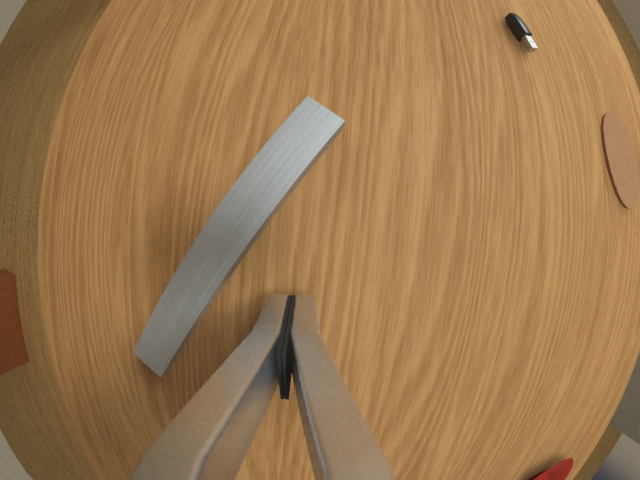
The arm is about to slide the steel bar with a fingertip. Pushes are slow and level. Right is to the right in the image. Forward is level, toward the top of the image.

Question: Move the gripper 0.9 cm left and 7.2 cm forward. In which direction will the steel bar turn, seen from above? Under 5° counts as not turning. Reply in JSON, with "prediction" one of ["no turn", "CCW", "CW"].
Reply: {"prediction": "CCW"}

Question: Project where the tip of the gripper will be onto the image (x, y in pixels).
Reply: [272, 154]

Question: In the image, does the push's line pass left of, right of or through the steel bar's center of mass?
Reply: Right of it
